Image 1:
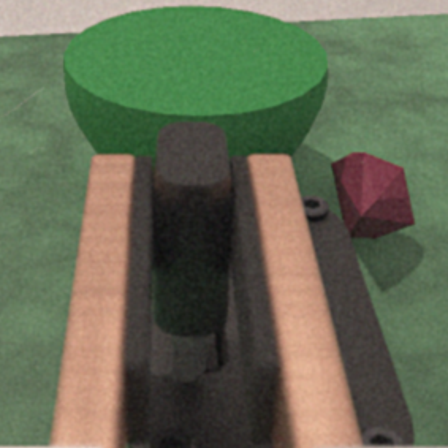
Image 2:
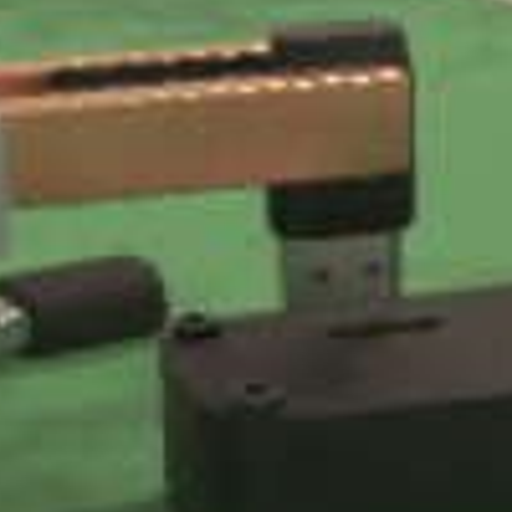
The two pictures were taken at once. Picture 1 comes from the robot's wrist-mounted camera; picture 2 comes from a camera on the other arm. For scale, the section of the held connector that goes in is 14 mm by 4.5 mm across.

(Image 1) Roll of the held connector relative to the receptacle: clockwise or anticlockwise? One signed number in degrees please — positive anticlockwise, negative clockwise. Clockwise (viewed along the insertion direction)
-1
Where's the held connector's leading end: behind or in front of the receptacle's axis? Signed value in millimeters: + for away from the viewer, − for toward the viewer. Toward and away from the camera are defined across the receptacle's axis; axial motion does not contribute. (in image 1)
-4
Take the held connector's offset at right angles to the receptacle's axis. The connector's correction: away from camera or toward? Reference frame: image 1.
Away from the camera.
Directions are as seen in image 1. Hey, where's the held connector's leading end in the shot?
x=188, y=344
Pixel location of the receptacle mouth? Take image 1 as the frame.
x=210, y=336
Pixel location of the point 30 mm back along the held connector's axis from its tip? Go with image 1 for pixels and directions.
x=192, y=161
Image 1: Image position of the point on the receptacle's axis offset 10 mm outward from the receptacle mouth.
x=212, y=283
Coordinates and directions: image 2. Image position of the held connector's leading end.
x=342, y=303
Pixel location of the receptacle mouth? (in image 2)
x=386, y=329
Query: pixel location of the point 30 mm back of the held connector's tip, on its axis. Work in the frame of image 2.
x=337, y=41
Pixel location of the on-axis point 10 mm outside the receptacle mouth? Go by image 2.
x=385, y=244
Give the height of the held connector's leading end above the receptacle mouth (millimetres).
3 mm
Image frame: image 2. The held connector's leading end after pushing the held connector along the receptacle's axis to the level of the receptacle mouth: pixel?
x=342, y=324
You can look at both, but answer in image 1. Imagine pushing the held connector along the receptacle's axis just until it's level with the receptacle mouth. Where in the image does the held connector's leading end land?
x=187, y=357
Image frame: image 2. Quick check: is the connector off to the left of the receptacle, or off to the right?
It's off to the left.
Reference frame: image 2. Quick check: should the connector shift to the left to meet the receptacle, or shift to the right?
It should shift to the right.
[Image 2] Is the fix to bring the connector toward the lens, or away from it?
Toward the lens, 2 mm.
